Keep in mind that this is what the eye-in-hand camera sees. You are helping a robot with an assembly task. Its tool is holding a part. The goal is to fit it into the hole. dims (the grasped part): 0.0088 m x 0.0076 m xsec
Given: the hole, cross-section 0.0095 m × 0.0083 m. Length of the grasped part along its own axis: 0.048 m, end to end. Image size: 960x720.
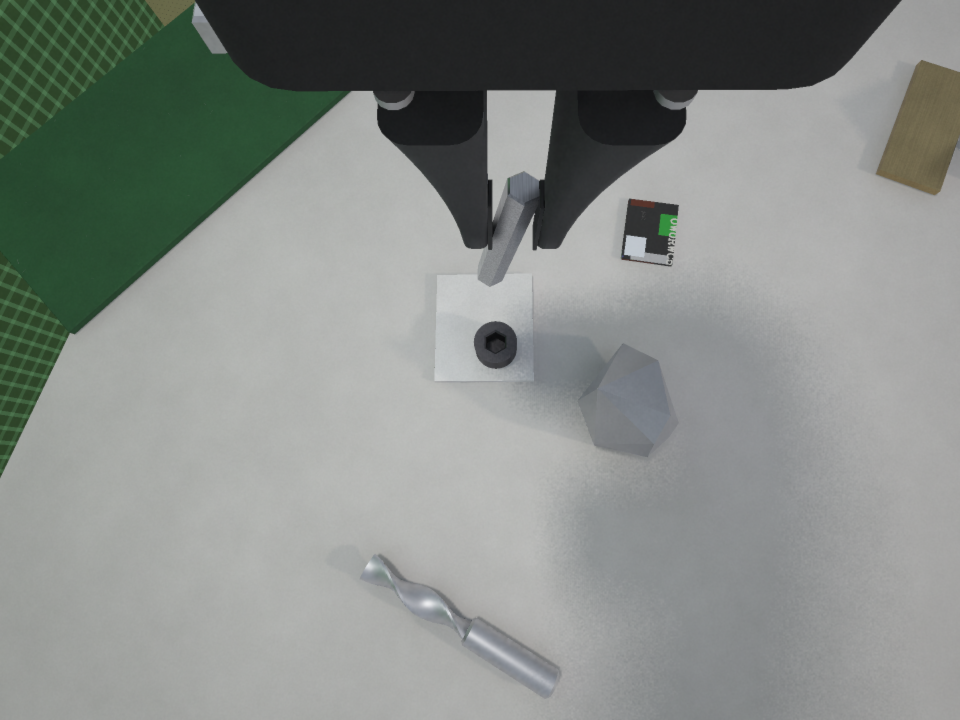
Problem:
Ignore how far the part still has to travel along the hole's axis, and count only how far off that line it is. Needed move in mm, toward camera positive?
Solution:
0.8 mm
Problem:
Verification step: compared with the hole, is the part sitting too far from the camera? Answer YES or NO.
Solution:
YES
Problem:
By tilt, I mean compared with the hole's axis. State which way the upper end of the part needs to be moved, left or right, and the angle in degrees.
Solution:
Left, 11.6 degrees
